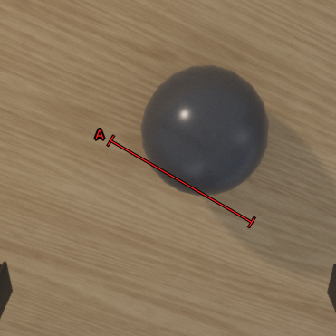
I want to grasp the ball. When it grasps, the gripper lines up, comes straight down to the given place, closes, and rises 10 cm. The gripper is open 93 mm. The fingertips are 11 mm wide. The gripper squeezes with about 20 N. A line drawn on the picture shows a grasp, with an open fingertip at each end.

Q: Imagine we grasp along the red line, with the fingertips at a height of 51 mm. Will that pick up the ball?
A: No.
